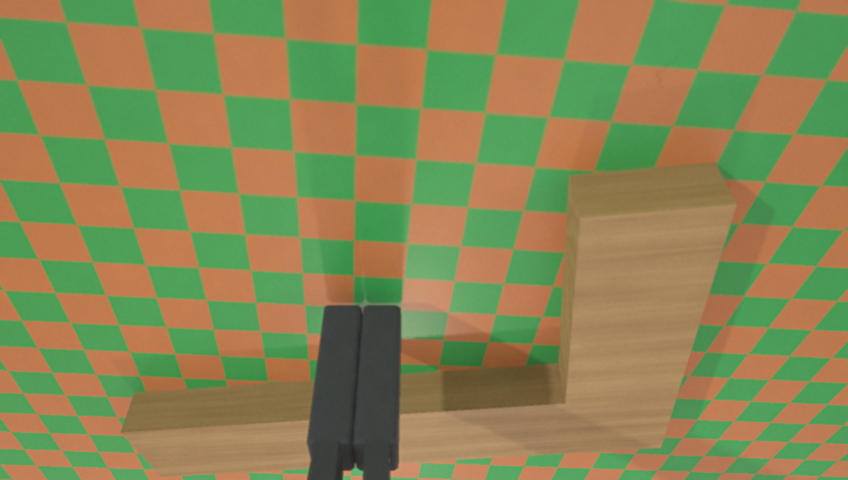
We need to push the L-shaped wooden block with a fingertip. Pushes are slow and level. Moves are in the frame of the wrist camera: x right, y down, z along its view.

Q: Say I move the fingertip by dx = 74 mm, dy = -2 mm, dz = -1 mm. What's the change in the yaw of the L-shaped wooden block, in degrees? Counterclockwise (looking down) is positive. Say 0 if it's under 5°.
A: -17

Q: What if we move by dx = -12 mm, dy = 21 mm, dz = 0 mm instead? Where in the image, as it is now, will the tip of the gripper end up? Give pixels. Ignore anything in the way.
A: (303, 422)

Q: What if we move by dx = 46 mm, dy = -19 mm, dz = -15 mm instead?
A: (611, 226)

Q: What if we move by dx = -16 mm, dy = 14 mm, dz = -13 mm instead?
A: (271, 406)

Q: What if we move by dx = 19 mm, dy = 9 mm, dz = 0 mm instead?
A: (457, 366)
